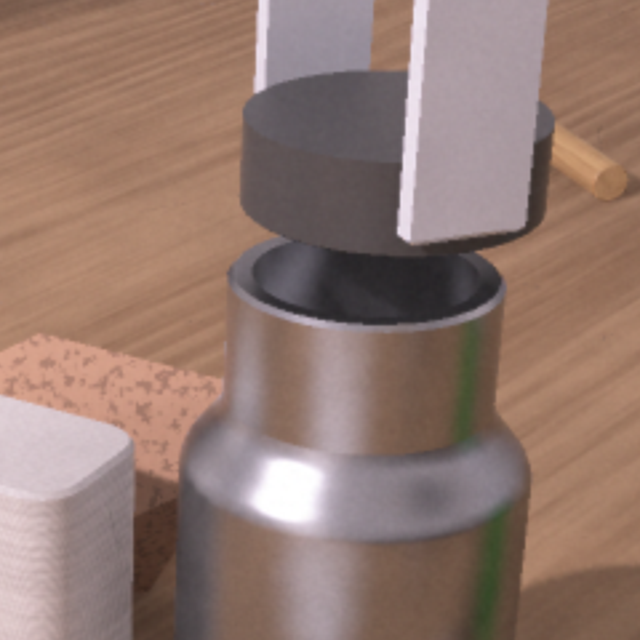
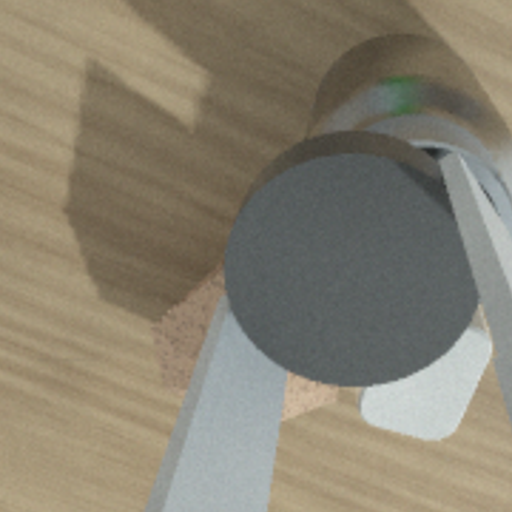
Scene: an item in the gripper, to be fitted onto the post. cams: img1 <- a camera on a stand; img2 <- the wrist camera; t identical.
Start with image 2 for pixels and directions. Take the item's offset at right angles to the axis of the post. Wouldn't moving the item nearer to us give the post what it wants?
No
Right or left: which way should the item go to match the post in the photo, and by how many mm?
Right, 12.2 mm
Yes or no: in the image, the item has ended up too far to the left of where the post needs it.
Yes
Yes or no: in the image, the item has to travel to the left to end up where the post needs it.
No
